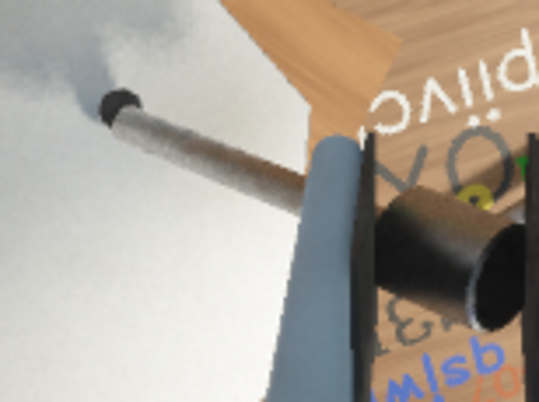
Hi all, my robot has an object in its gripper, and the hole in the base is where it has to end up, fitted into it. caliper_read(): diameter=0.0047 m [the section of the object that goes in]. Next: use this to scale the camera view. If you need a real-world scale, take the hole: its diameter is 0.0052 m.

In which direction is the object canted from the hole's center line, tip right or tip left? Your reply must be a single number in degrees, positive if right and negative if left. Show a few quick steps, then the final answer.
Tip at [127, 124]
50 mm back along its center line: [438, 252]
If it were straight, that would be at [224, 195]
The difference has a component of 235.5 px right
At about 9.51 px/mm, that's 235.5 / 9.51 = 24.8 mm
Its rear end leans asin(24.8 / 50) = 30° that way, so its tip points left
=> -30
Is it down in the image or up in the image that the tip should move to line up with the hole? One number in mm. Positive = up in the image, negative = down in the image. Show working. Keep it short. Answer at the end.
Tip at [127, 124], hole at [121, 109]
Gap along the axis ≈ 3.7 mm
Pushed straight in, it lands at [121, 120]
Its miss has a component of 10.5 px down in the image
Scale that way ≈ 7.87 px/mm
Offset = 10.5 / 7.87 = 1.3 mm
=> 1.3
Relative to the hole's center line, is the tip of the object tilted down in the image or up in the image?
Up
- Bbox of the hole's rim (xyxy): [100, 89, 141, 130]
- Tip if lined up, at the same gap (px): [126, 113]
